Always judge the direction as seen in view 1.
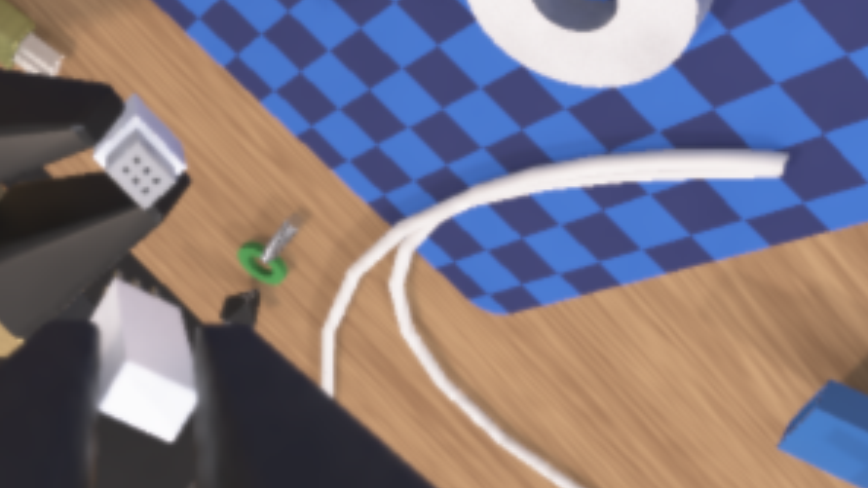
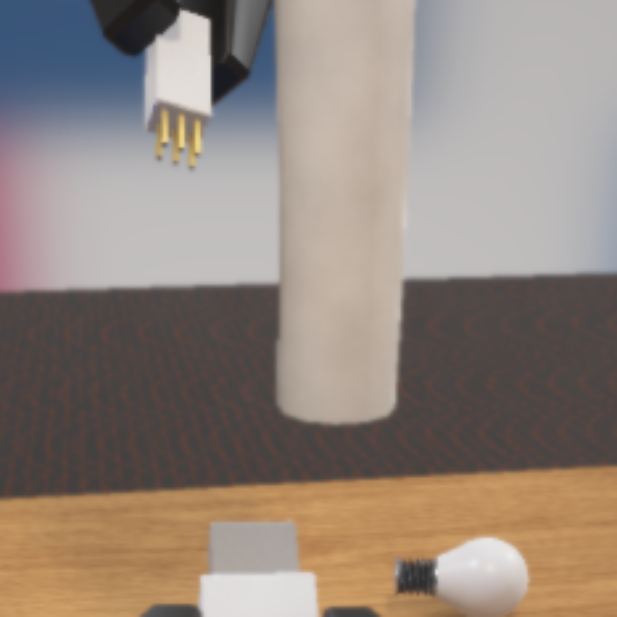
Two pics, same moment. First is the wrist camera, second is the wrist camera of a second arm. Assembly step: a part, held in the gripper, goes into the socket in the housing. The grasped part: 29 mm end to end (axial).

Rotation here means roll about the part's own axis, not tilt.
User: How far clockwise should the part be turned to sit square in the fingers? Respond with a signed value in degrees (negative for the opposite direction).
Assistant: -27

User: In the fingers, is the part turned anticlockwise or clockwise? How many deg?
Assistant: clockwise, 27°
